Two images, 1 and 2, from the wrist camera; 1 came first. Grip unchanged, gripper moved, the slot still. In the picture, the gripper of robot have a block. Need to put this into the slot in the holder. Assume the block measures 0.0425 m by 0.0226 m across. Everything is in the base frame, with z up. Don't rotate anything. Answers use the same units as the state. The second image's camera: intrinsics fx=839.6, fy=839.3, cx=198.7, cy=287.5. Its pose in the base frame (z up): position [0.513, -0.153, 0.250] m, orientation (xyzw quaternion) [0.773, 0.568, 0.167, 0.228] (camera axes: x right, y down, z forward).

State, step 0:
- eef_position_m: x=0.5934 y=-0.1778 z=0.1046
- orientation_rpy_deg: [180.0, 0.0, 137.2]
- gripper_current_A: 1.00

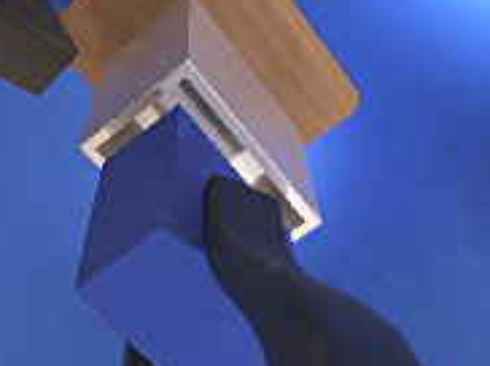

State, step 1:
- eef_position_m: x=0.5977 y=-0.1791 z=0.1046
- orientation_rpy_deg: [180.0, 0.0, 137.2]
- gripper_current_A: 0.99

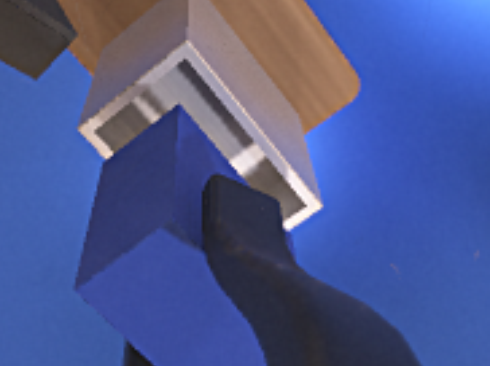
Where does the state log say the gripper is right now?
x=0.5977 y=-0.1791 z=0.1046
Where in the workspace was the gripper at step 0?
x=0.5934 y=-0.1778 z=0.1046
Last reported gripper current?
0.99 A
